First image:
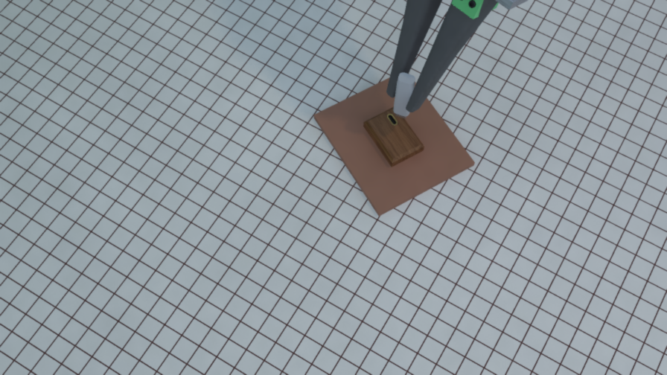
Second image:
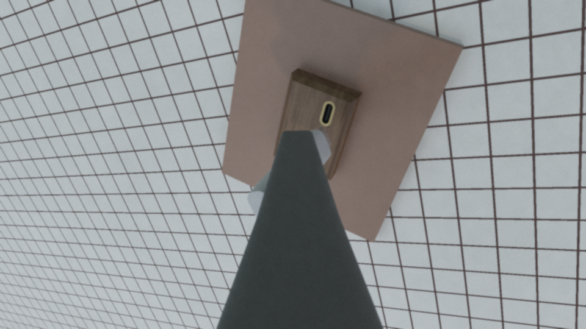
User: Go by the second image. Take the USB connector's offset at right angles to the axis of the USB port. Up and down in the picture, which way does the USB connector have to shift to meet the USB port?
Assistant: Up

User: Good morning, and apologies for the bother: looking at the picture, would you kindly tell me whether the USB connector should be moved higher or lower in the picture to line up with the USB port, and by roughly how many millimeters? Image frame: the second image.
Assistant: Higher, by 5.2 mm

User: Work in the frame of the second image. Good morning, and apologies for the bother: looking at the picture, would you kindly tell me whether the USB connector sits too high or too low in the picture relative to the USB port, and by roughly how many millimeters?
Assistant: Too low, by 5.2 mm

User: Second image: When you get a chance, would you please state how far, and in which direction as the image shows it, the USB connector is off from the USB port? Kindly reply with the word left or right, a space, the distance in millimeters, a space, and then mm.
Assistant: right 2.5 mm

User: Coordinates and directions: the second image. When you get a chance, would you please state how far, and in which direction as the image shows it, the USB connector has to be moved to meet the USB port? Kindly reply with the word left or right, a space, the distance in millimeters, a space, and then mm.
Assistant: left 2.5 mm

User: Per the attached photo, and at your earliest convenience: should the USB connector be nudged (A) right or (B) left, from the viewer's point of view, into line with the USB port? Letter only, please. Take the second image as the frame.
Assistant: B

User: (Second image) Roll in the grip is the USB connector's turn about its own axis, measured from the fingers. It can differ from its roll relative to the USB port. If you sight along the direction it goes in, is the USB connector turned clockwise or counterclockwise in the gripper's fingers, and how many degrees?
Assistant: Counterclockwise, 24.1 degrees

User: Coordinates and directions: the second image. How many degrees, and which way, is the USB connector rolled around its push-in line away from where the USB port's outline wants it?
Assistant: 38.8° counterclockwise.

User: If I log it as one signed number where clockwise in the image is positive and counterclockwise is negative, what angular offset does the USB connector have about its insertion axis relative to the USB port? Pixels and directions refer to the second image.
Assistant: -38.8°

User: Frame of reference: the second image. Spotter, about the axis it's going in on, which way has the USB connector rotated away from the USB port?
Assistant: Counterclockwise
